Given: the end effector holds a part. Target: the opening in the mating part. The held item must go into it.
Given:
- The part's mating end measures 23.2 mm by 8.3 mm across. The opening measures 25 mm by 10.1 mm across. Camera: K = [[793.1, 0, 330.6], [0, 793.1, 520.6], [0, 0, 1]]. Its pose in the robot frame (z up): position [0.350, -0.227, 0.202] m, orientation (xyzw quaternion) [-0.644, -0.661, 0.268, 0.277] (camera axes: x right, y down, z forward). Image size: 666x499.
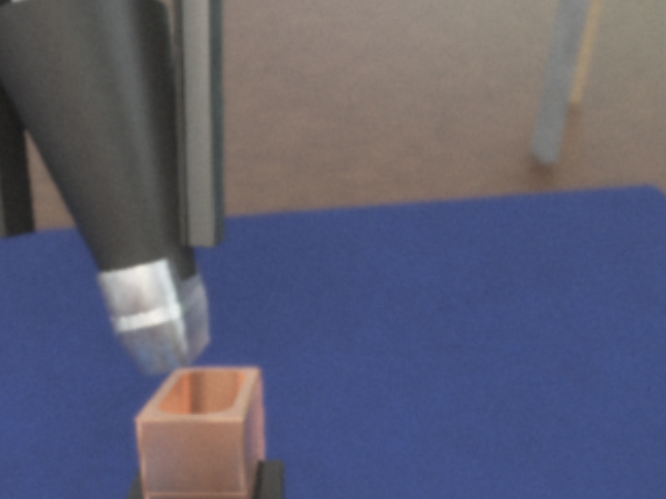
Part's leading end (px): [176, 356]
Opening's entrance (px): [204, 390]
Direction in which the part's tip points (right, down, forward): [0.21, 0.89, 0.40]
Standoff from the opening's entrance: 6.9 mm
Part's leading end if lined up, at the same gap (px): [201, 341]
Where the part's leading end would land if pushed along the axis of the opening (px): [180, 408]

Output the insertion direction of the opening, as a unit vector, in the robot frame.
[0.36, 0.03, -0.93]

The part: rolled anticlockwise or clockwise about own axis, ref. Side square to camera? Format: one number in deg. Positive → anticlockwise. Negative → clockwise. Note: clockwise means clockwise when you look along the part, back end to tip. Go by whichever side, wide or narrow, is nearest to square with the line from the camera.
-13.3

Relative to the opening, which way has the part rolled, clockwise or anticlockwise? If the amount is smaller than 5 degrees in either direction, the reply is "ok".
ok

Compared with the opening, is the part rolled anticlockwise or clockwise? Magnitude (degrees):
0.0 degrees

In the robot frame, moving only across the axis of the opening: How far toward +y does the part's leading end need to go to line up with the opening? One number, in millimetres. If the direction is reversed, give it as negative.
1.6

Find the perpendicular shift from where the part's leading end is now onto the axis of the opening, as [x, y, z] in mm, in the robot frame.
[-9.2, 1.6, -3.5]

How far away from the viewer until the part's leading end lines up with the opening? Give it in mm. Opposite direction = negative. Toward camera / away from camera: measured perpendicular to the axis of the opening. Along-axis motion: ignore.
9.4

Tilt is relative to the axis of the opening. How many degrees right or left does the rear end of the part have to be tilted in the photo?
12.0° right.

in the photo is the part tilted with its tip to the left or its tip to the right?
right

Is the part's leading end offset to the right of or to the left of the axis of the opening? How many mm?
Left, 3.4 mm
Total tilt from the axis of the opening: 12.1 degrees
